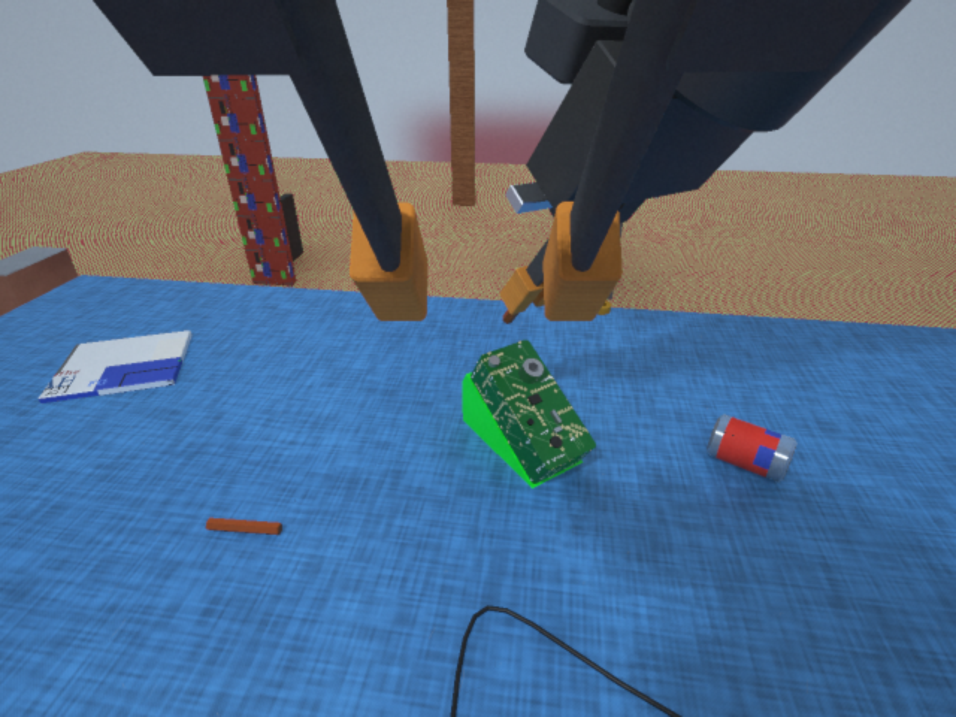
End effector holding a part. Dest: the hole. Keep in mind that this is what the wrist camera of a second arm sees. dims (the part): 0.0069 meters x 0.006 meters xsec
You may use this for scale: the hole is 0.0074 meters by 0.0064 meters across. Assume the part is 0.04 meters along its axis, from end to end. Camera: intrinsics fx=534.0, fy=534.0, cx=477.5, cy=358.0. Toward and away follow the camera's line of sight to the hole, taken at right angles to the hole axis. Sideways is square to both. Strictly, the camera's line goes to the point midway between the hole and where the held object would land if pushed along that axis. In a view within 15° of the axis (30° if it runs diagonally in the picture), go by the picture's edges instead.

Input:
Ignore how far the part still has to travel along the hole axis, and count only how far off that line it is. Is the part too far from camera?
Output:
Yes
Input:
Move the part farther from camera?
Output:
No
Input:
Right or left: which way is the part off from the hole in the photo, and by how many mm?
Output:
Left, 28.8 mm
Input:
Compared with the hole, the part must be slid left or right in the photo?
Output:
Right
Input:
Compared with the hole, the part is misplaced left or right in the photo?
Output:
Left
